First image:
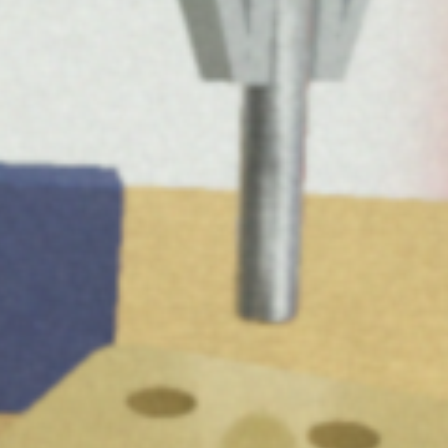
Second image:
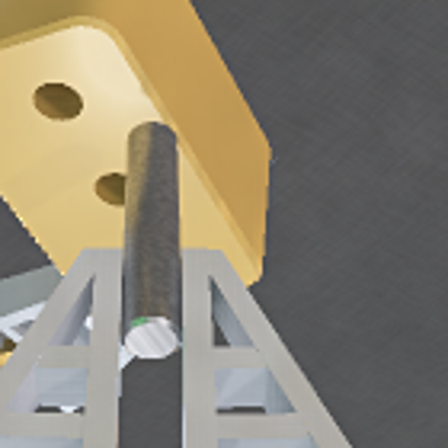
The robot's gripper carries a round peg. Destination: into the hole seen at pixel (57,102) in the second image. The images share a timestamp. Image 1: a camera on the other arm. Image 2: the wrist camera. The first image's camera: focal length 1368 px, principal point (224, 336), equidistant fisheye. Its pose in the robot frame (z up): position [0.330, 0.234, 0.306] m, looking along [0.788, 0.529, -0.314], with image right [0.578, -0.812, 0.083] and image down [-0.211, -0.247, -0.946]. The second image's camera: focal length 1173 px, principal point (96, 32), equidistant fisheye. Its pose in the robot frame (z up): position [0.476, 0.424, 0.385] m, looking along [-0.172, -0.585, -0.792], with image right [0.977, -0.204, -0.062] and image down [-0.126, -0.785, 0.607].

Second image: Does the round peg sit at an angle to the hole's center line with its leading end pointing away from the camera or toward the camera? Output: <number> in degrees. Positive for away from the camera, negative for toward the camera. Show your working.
If it were straight, the round peg would be seen about 45° from end-on
It's seen about 37° from end-on
Its rear end leans 45 - 37 = 8° toward the camera, so its leading end points away from the camera
Answer: +8
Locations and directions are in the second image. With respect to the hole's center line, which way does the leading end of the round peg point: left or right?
left
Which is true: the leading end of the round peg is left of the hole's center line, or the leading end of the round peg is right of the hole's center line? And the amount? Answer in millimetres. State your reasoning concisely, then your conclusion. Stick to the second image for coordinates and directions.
Leading end at (152, 139), hole at (57, 102)
Gap along the axis ≈ 5.9 mm
Pushed straight in, it lands at (157, 112)
Its miss has a component of 99.3 px right
Scale that way ≈ 6.72 px/mm
Offset = 99.3 / 6.72 = 14.8 mm
Answer: right, 14.8 mm
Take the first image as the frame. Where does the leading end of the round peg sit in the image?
(265, 318)
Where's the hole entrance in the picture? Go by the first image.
(161, 402)
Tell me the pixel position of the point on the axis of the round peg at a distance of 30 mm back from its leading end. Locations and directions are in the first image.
(276, 46)
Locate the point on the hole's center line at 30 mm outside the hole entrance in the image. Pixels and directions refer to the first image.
(167, 126)
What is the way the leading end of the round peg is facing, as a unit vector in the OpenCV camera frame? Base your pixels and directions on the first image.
[-0.03, 0.97, 0.23]
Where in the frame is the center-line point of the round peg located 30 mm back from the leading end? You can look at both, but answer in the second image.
(151, 284)
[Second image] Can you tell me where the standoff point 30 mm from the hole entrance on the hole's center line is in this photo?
(18, 253)
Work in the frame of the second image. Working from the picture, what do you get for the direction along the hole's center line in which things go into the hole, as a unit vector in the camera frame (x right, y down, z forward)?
[0.15, -0.62, 0.77]
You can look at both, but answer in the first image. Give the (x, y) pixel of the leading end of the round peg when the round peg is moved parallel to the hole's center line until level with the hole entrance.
(263, 366)
